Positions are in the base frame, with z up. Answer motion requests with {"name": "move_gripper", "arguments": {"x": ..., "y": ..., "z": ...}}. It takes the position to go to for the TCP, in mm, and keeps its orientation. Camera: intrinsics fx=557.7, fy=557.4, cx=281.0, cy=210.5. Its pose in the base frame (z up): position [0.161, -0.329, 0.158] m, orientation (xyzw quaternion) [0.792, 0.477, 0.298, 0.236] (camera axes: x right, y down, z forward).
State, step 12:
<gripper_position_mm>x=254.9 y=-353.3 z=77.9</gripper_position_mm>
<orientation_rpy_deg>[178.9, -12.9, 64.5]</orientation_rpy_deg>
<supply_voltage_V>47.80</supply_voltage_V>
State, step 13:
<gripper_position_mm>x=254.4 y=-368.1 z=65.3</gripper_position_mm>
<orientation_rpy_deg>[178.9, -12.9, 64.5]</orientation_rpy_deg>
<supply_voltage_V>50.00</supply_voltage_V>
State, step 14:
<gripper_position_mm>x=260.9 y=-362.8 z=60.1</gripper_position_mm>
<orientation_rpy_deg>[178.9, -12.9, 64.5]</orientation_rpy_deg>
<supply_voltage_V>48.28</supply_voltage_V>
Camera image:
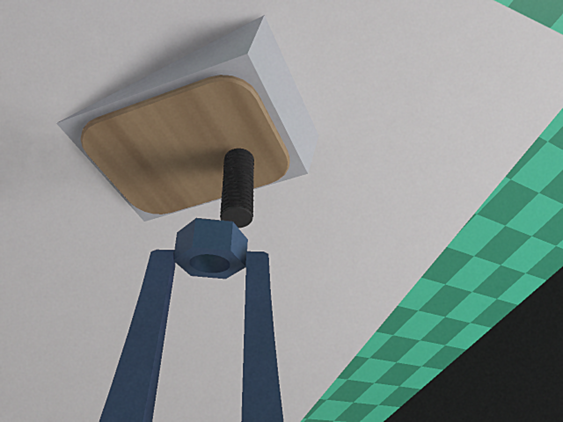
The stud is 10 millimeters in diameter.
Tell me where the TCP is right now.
x=260.9 y=-362.8 z=60.1

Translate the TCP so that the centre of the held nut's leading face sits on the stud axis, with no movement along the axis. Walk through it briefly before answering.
Now at x=260.9 y=-362.8 z=60.1
Move by x=12.7 y=0.4 z=0.1
x: 260.9 + 12.7 = 273.6
y: -362.8 + 0.4 = -362.4
z: 60.1 + 0.1 = 60.2
Answer: {"name": "move_gripper", "arguments": {"x": 273.6, "y": -362.4, "z": 60.2}}

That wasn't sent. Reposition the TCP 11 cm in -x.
{"name": "move_gripper", "arguments": {"x": 150.9, "y": -362.8, "z": 60.1}}

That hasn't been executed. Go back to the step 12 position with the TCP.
{"name": "move_gripper", "arguments": {"x": 254.9, "y": -353.3, "z": 77.9}}
